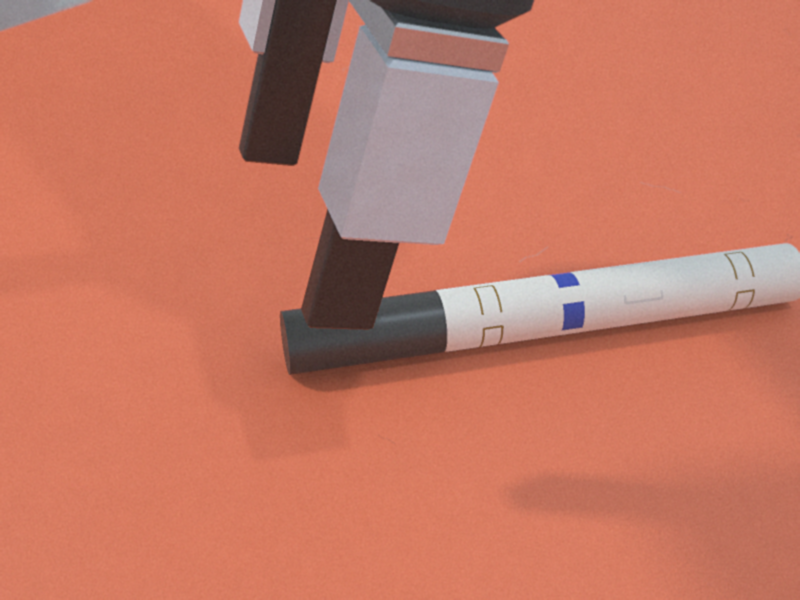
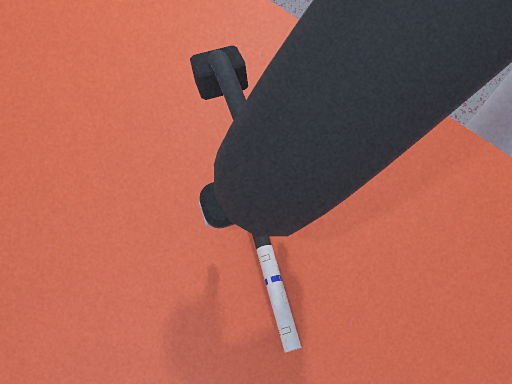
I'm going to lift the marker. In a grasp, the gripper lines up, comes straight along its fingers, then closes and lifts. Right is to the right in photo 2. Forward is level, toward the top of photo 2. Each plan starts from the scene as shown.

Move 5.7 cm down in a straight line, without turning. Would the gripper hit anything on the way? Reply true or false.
true

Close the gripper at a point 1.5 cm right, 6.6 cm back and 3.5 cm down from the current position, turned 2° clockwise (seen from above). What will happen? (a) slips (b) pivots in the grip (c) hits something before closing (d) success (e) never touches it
d

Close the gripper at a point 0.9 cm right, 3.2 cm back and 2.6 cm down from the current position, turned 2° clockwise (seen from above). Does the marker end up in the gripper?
No

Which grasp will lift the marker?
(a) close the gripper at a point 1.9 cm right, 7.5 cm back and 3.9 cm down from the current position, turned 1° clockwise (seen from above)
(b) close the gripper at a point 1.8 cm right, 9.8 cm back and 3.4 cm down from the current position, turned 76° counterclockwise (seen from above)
(a)

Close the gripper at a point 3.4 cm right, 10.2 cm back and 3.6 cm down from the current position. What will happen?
It's held firmly, and lifts cleanly.

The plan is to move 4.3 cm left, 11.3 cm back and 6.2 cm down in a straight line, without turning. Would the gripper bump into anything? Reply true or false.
true

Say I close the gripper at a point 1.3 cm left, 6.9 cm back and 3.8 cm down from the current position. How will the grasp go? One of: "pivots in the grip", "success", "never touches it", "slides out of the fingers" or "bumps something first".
bumps something first

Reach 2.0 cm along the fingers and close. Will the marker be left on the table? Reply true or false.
true

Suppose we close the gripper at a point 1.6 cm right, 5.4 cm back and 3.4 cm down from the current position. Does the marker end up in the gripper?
Yes.

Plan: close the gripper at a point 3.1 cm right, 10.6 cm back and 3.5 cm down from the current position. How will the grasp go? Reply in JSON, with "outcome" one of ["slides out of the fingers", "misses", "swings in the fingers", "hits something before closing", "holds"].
{"outcome": "holds"}

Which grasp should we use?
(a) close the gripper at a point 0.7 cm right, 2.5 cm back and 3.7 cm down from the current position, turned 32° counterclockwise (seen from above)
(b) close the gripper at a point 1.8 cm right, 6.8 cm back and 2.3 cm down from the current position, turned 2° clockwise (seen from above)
(a)
